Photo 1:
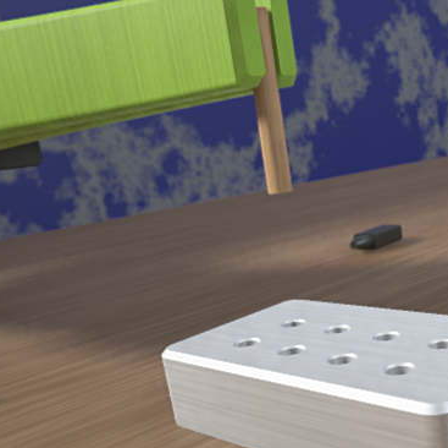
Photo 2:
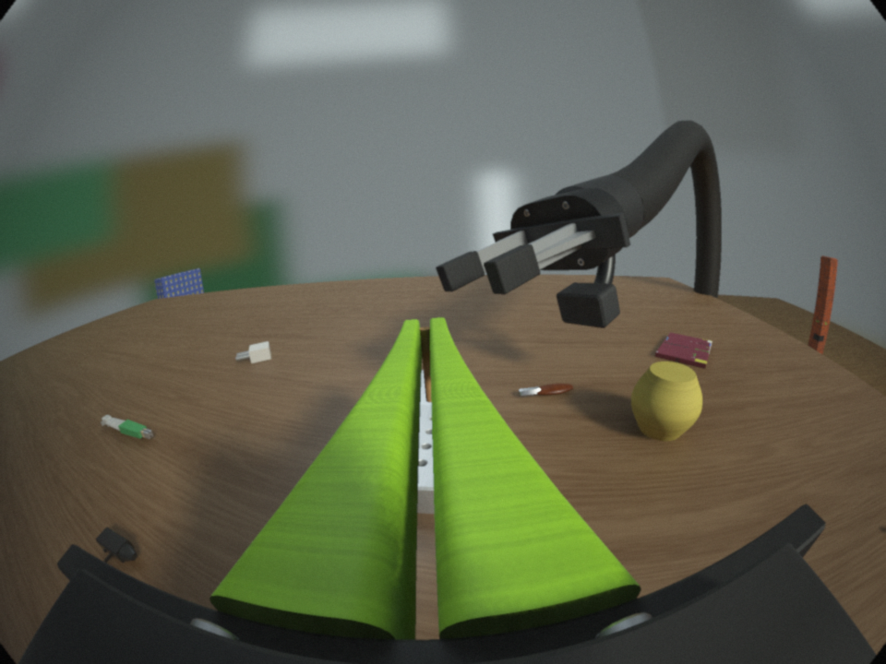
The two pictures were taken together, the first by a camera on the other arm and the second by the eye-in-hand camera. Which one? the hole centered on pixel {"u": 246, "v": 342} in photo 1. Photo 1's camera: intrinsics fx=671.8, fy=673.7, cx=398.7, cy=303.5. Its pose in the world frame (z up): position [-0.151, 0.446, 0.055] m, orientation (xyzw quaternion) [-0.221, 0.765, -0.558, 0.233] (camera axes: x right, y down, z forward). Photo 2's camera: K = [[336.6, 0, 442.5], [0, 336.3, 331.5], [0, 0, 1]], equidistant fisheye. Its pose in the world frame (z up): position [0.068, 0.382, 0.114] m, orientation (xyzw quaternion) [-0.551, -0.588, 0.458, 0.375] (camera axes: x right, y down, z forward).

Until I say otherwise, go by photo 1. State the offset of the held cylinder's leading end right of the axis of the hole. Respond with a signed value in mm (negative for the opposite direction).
+10.9
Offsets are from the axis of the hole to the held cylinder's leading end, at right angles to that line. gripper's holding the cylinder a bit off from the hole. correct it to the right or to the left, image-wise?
to the left
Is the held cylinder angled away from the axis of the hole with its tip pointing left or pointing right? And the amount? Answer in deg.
Left, 1°
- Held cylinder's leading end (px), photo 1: (280, 191)
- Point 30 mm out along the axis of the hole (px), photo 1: (219, 189)
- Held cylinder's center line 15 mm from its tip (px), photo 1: (268, 108)
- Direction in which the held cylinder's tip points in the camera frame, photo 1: [0.10, 0.96, 0.28]
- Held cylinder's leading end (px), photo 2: (431, 400)
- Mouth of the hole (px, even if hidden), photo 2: (450, 463)
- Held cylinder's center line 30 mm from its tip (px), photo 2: (425, 332)
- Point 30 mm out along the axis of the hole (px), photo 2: (446, 406)
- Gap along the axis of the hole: 28.3 mm
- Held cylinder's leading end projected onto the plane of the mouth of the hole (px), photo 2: (435, 452)
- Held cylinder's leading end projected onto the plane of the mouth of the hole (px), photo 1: (302, 335)
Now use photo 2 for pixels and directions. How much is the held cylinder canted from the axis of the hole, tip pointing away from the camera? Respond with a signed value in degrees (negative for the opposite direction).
-1
